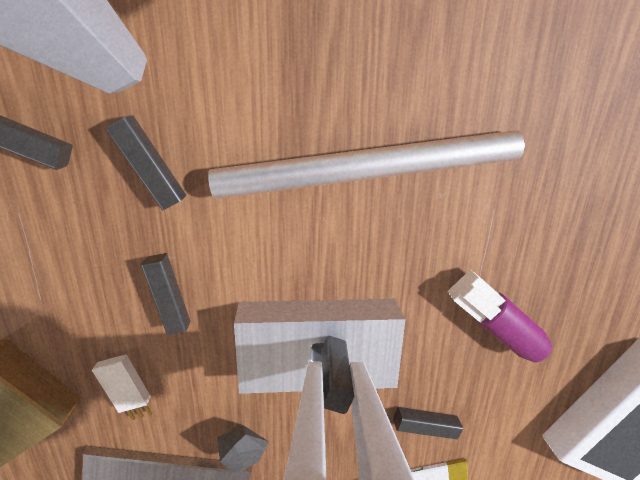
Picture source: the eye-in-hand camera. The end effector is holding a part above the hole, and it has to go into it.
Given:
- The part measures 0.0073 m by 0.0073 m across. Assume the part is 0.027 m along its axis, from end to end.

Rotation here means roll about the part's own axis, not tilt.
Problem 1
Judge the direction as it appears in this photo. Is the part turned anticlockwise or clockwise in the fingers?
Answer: clockwise
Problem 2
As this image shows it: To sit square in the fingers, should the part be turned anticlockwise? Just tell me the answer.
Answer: yes
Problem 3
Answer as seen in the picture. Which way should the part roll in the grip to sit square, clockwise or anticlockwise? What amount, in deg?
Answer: anticlockwise, 20°
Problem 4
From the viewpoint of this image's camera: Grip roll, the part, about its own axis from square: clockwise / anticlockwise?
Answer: clockwise
